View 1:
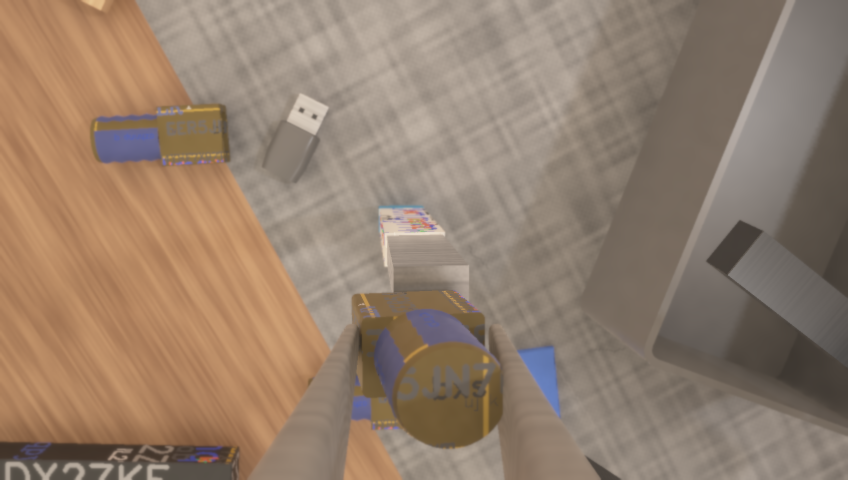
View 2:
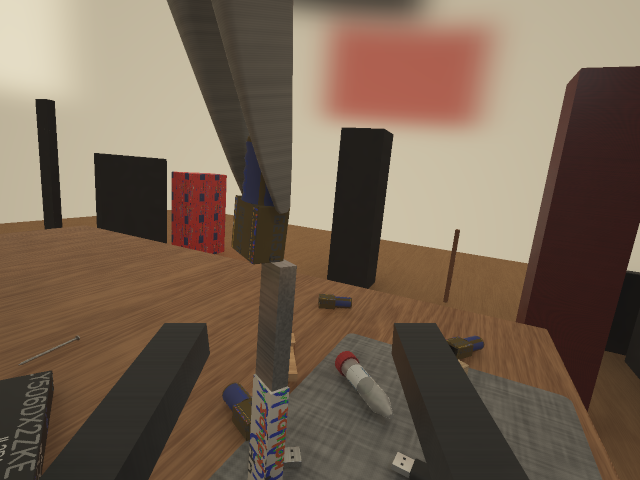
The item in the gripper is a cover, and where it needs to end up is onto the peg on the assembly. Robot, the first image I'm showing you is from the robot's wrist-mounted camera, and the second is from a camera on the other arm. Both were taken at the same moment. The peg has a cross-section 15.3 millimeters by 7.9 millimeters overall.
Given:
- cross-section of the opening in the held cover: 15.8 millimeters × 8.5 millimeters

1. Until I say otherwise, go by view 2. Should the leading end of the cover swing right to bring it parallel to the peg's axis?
yes

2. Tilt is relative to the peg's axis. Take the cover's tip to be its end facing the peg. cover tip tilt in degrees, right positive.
-3

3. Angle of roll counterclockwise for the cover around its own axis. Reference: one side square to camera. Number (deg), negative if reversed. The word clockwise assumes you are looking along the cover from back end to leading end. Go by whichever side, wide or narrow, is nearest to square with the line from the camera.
28

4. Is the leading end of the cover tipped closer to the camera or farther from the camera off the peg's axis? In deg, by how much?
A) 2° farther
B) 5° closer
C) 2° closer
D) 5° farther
D

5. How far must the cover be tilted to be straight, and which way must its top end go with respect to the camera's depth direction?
5 degrees, top end away from the camera

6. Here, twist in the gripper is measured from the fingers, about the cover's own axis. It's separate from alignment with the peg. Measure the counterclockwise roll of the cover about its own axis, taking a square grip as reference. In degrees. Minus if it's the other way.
0

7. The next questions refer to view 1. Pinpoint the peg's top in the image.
(431, 285)

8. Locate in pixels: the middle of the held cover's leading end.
(405, 326)

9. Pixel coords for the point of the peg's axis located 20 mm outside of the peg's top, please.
(440, 305)

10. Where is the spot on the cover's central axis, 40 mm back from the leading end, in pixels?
(444, 386)

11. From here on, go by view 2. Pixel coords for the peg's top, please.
(279, 261)

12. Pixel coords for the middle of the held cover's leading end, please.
(256, 254)

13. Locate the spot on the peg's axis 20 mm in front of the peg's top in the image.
(282, 214)

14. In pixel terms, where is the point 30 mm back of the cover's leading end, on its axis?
(264, 181)

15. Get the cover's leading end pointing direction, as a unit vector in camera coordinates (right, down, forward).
[-0.15, 0.95, 0.27]

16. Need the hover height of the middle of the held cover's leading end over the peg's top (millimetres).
2.5 mm

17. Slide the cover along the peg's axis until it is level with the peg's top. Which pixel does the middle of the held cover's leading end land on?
(256, 259)

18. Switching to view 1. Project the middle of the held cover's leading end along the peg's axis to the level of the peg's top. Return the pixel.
(404, 323)
